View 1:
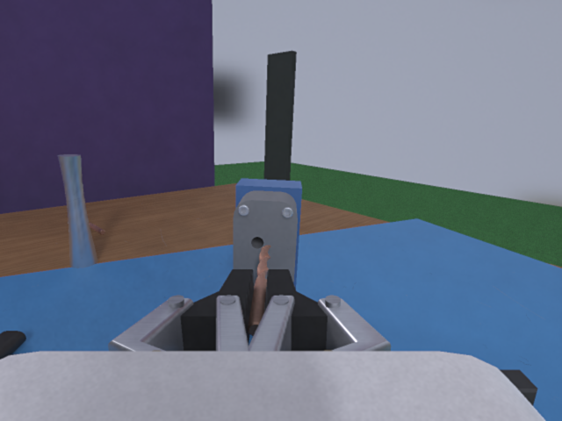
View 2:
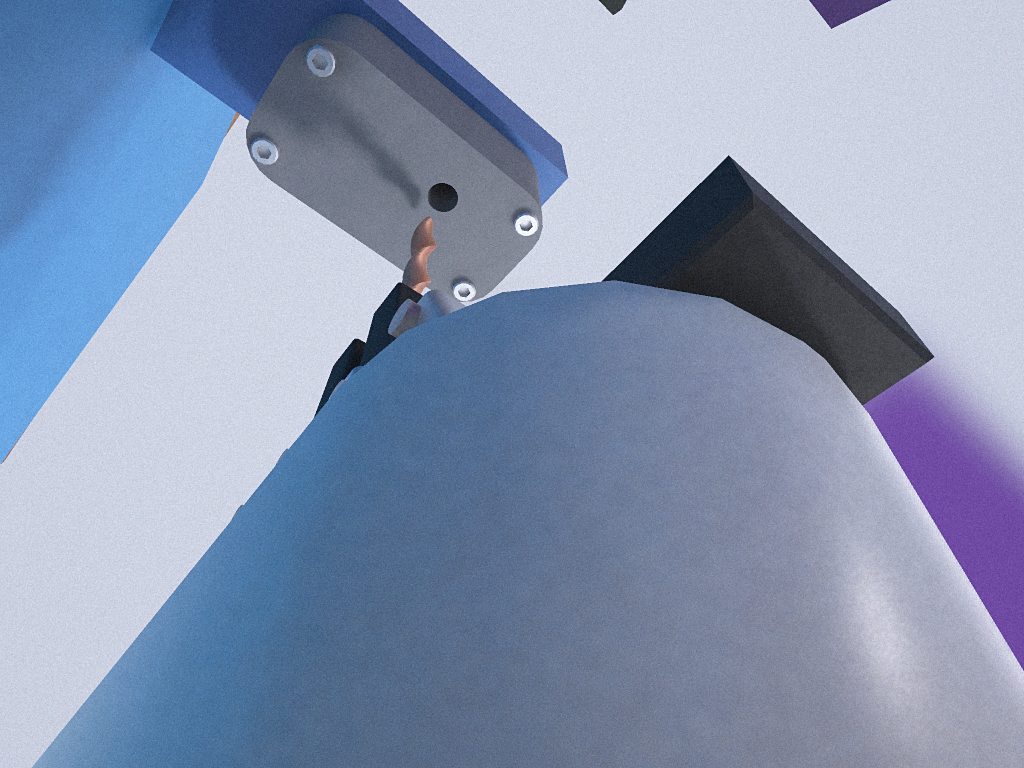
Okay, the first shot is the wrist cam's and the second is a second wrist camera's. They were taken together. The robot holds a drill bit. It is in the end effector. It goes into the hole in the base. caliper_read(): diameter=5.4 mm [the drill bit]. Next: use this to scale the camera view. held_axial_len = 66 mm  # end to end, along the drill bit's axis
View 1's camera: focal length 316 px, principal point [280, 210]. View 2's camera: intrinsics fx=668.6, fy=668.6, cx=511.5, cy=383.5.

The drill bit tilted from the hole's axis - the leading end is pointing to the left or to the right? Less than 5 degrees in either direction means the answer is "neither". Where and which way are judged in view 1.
neither
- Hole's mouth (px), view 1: [257, 242]
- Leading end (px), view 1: [266, 247]
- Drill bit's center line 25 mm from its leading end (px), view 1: [263, 269]
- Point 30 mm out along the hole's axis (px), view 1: [250, 267]
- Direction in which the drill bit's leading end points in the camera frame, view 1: [0.00, -0.27, 0.96]
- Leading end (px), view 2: [427, 227]
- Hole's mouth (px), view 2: [442, 197]
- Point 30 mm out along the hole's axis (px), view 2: [432, 265]
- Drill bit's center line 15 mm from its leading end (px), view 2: [420, 263]
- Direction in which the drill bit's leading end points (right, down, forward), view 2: [0.00, -0.65, 0.76]
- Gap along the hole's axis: 6.6 mm
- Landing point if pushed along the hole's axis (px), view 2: [429, 214]
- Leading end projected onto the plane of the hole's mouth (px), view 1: [266, 243]
